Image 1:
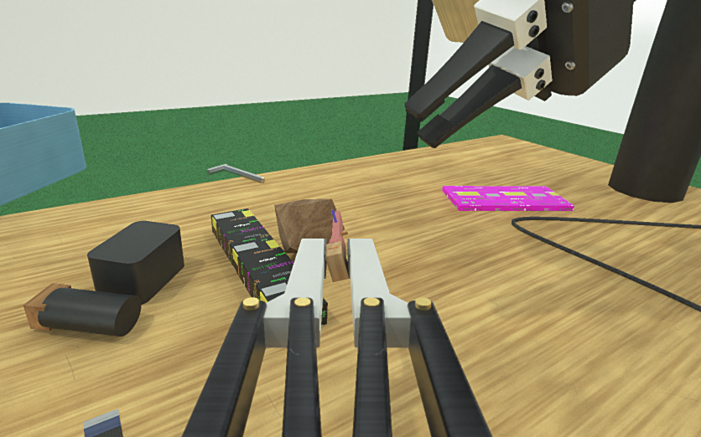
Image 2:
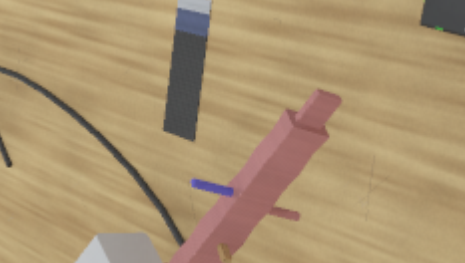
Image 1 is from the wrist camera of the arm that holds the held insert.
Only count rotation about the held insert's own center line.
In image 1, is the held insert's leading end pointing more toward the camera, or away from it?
away
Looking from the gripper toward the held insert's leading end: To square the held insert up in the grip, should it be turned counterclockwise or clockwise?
clockwise
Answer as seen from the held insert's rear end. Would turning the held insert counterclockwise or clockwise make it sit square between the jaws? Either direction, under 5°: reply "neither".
clockwise
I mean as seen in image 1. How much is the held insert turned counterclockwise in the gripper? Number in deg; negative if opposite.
15.0
